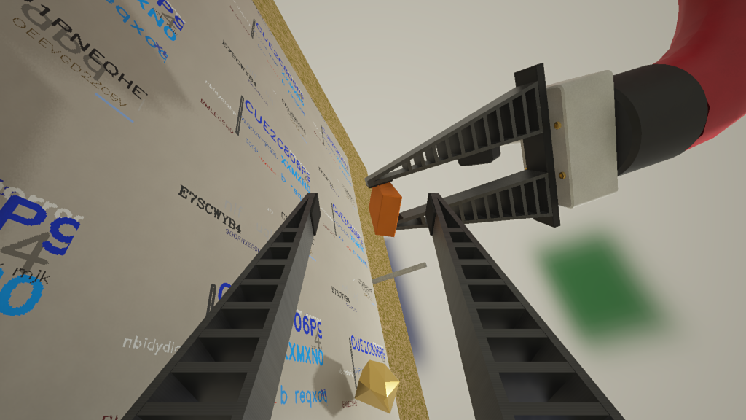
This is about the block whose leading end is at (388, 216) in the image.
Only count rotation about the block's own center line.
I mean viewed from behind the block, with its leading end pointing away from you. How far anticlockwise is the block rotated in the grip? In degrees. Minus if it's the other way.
+25.5

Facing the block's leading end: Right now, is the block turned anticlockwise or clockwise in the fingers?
clockwise

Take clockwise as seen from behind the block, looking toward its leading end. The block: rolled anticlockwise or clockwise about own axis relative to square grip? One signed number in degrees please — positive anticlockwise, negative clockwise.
+25.5
